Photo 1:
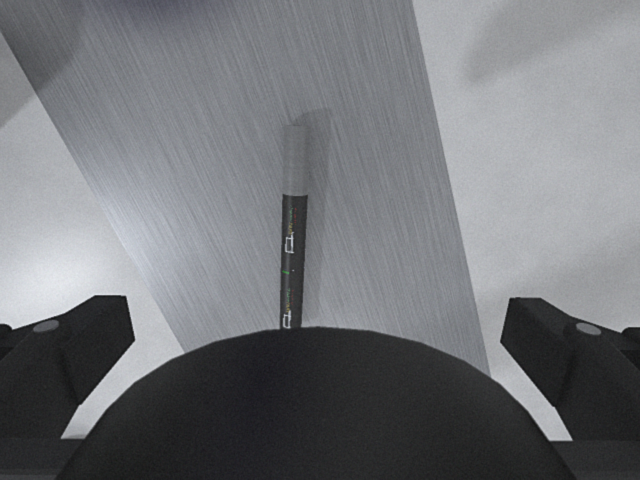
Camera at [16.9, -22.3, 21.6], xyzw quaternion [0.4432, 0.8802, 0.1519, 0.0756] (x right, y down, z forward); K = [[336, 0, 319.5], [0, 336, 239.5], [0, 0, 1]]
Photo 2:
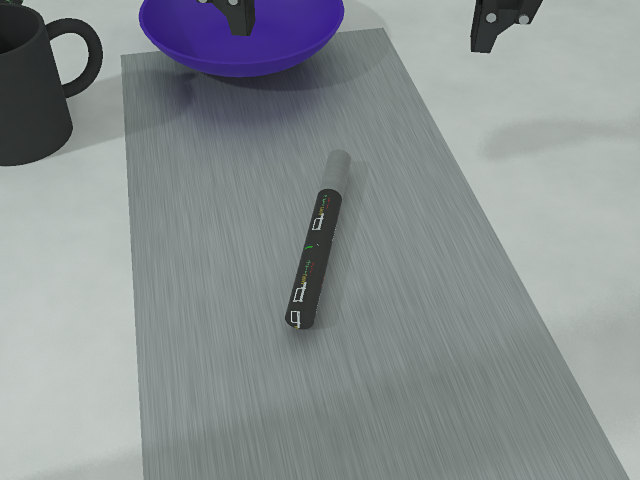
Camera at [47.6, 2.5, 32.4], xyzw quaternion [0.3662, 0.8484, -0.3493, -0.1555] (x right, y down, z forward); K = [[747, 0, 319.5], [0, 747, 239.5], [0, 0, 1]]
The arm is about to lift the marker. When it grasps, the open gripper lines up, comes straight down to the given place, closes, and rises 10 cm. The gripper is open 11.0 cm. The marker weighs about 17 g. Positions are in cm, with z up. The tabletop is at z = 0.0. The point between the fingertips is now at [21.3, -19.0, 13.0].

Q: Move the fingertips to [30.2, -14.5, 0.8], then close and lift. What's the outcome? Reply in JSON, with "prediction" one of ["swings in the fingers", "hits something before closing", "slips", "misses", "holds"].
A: {"prediction": "misses"}

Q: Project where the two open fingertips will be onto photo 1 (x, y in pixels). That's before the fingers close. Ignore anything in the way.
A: [222, 341] and [371, 342]
